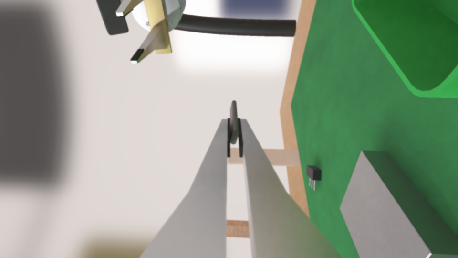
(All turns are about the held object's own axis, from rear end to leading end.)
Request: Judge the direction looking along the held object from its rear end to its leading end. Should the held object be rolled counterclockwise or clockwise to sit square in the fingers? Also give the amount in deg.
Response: counterclockwise, 13°
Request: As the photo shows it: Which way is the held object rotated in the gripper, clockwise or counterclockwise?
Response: clockwise
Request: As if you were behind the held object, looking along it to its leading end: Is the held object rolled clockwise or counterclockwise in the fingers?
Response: clockwise
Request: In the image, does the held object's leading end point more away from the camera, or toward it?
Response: away
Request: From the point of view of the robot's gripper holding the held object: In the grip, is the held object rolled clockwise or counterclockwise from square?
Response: clockwise
